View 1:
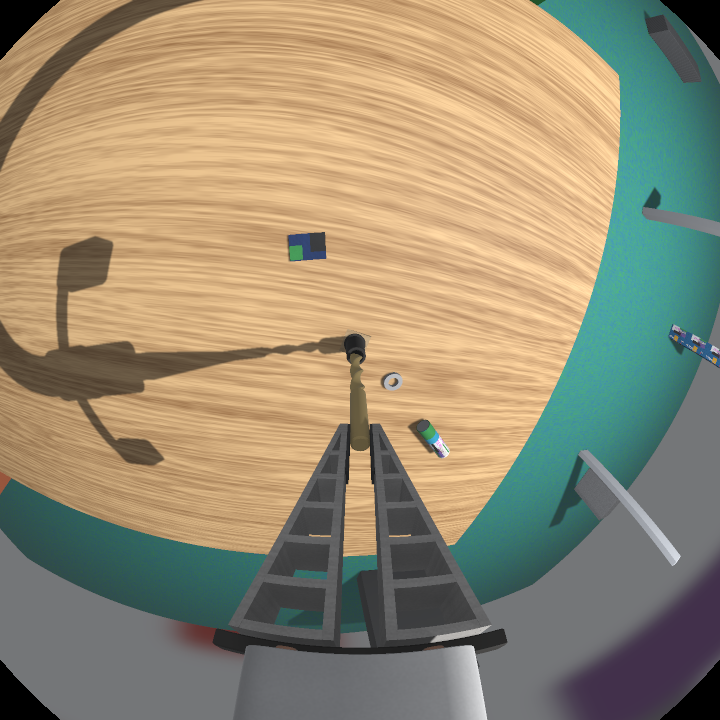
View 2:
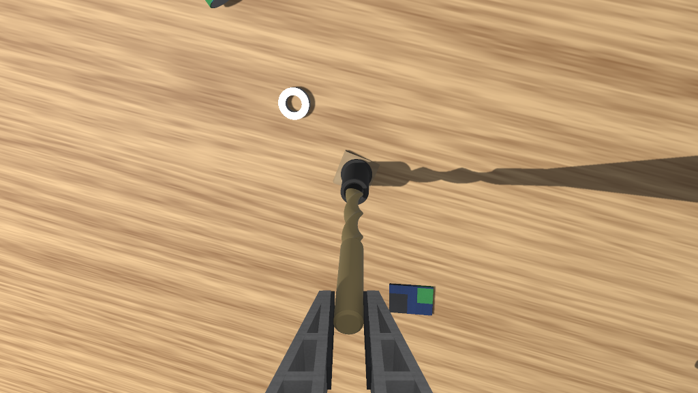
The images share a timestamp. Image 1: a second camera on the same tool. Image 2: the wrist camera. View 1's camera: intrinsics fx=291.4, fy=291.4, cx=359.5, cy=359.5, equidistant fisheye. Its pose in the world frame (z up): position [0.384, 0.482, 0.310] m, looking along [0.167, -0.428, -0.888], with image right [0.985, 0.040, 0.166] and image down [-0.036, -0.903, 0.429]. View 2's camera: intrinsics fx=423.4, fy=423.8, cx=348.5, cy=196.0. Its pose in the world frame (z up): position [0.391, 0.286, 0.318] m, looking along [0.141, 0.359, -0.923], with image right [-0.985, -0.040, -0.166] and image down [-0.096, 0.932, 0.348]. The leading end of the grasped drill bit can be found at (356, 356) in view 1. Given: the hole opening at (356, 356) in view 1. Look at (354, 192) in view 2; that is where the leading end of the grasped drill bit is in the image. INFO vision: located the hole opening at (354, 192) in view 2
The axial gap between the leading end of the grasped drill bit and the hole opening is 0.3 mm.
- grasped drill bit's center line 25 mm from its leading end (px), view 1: (356, 368)
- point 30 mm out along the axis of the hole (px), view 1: (357, 371)
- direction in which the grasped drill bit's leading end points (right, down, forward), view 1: [-0.03, -0.40, 0.92]
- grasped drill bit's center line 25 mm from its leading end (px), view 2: (353, 210)
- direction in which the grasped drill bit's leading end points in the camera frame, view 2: [0.03, -0.39, 0.92]
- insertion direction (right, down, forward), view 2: [0.05, -0.39, 0.92]
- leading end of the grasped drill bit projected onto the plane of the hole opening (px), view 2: (354, 192)
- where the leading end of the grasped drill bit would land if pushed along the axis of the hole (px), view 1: (356, 356)
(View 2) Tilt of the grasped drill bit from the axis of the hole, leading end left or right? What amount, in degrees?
left, 1°
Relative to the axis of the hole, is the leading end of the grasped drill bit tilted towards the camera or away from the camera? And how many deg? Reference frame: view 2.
0°
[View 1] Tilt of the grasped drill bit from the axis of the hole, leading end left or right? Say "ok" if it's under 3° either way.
ok
